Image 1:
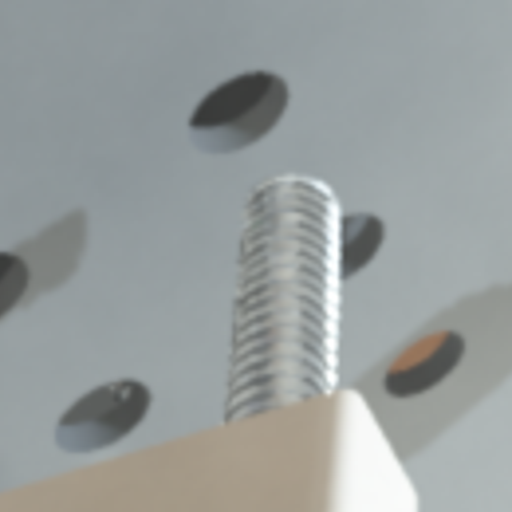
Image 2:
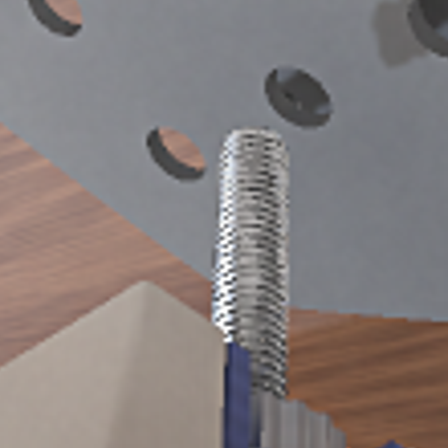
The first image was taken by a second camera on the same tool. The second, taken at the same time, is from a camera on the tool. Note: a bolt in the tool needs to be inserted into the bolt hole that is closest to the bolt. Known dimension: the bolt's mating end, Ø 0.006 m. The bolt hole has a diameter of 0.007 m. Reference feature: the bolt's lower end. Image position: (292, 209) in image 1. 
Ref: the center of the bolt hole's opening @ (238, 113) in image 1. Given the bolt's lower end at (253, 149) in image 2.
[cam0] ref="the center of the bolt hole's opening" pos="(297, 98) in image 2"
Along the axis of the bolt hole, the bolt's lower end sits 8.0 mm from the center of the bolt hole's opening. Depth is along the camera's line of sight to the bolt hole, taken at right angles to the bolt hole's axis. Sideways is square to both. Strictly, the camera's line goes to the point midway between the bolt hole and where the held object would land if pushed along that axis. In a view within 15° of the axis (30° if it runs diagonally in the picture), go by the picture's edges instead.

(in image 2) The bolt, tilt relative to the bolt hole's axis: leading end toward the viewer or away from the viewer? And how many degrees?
away, 15 degrees

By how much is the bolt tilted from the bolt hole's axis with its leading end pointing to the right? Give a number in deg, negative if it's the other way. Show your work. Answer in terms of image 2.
Leading end at (253, 149)
20 mm back along its center line: (249, 319)
If it were straight, that would be at (127, 296)
The difference has a component of 106.0 px to the right
At about 12.84 px/mm, that's 106.0 / 12.84 = 8.3 mm
Its rear end leans asin(8.3 / 20) = 25° that way, so its leading end points to the left
=> -25

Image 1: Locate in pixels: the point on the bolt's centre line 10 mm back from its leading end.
(283, 337)

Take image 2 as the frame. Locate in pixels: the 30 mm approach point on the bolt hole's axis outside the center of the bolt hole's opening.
(114, 313)

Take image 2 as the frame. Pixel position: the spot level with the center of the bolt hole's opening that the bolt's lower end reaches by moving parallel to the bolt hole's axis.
(296, 97)

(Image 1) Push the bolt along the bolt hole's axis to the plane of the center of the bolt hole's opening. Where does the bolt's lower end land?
(240, 113)
